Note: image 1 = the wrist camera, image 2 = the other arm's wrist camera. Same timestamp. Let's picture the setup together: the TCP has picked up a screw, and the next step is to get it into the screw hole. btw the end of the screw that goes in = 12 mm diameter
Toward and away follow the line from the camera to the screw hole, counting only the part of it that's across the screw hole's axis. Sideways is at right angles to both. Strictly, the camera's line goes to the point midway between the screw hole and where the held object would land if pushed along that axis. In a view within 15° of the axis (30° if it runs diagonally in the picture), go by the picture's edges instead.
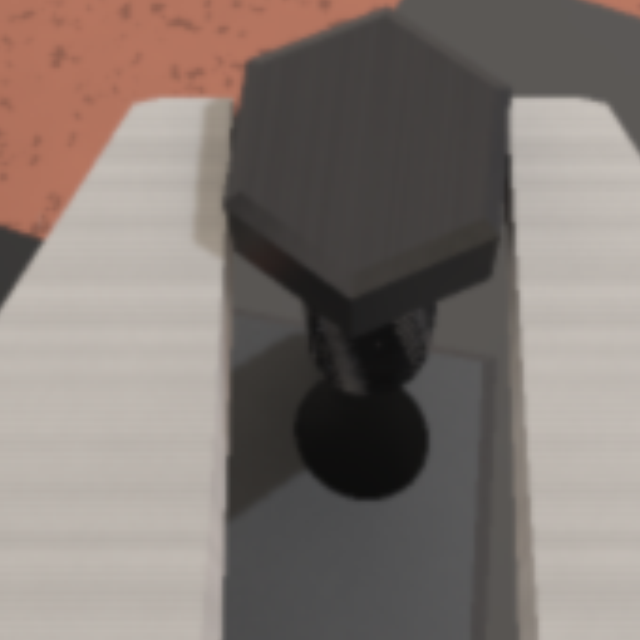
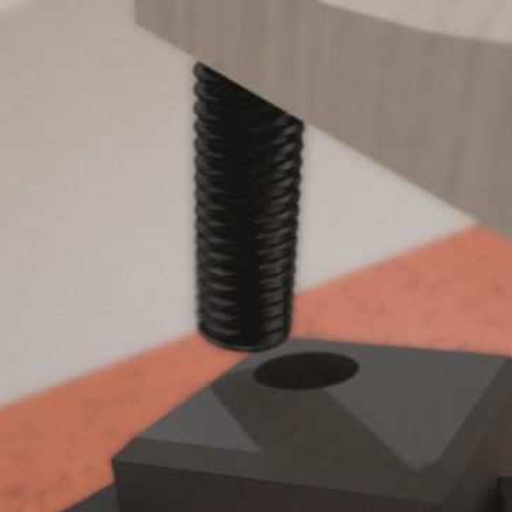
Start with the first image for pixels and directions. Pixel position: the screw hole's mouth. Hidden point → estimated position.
(362, 433)
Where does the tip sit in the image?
(369, 335)
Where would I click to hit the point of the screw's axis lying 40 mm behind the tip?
(369, 184)
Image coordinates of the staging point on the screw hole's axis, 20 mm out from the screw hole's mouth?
(410, 334)
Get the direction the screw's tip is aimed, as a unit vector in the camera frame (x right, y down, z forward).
[0.00, 0.47, 0.88]
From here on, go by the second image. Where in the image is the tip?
(244, 327)
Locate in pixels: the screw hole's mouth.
(306, 370)
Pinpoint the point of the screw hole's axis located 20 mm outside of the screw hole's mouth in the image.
(292, 206)
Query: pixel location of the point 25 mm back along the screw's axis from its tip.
(249, 130)
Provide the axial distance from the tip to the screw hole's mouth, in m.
0.0053 m
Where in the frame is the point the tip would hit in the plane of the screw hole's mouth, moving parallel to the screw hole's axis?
(248, 367)
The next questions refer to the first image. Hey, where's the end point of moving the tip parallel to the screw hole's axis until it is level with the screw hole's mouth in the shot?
(358, 361)
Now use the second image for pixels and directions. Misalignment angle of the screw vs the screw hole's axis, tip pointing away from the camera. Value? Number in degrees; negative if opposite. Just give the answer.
+16
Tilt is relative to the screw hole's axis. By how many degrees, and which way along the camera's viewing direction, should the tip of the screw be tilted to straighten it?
16° toward the camera
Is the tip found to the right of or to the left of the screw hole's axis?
left
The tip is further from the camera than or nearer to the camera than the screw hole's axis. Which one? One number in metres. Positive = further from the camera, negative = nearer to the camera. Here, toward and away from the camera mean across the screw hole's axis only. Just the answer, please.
+0.0025
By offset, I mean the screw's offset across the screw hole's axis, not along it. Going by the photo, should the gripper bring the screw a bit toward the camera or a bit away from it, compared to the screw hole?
A bit toward the camera, 2.5 mm.
